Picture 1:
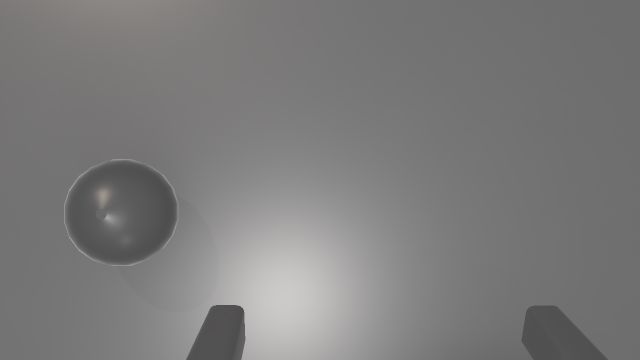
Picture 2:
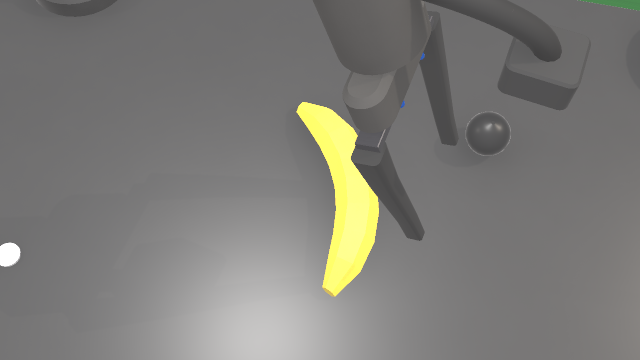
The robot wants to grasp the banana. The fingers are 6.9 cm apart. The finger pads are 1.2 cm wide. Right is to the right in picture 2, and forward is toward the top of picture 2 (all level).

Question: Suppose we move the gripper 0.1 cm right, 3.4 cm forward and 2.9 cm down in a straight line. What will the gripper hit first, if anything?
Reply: Nothing
